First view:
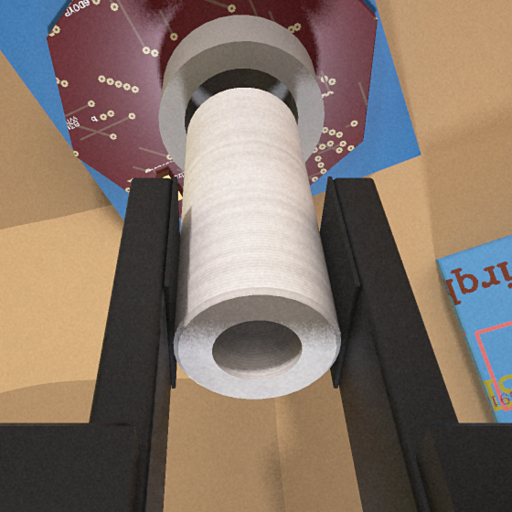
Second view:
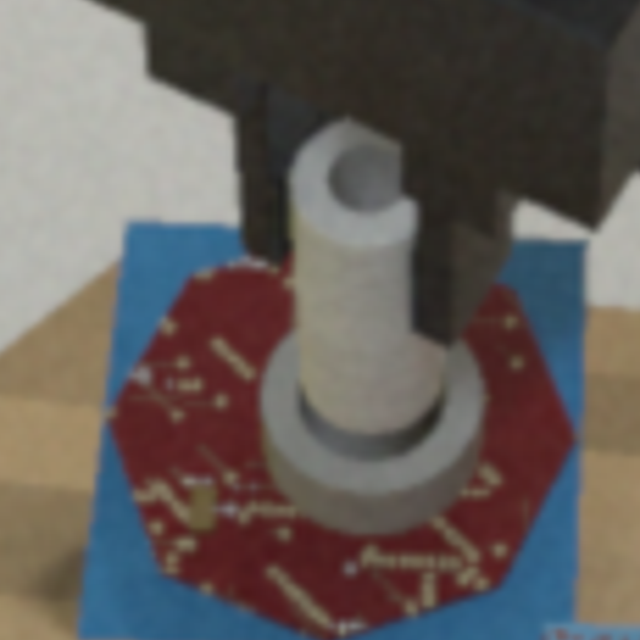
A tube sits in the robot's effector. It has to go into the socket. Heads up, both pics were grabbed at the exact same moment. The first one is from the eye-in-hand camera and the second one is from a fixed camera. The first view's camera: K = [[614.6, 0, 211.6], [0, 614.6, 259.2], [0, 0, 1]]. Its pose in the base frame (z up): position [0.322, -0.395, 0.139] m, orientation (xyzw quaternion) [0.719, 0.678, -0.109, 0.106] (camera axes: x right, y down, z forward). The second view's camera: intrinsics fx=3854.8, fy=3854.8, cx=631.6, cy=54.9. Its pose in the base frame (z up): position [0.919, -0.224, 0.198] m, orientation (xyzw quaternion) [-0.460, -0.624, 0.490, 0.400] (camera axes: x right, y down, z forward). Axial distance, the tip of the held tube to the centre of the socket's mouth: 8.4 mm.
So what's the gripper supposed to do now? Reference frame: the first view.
It's lined up and straight, so slide it straight in.
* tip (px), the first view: (242, 139)
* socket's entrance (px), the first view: (241, 122)
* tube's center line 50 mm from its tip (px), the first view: (253, 293)
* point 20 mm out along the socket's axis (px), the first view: (244, 168)
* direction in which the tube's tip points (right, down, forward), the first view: [0.00, -0.66, 0.75]
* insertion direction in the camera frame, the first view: [0.00, -0.66, 0.75]
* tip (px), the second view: (372, 370)
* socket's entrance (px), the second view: (372, 395)
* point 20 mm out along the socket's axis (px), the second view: (371, 338)
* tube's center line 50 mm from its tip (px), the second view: (368, 220)
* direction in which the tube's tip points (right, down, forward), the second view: [-0.04, 0.57, 0.82]
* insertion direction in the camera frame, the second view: [-0.05, 0.57, 0.82]
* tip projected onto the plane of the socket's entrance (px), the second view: (372, 393)
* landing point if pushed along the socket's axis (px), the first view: (241, 121)
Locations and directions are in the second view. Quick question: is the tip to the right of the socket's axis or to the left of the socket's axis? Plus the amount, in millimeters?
right, 0.1 mm
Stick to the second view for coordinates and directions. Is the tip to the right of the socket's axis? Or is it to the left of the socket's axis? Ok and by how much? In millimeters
right, 0.1 mm
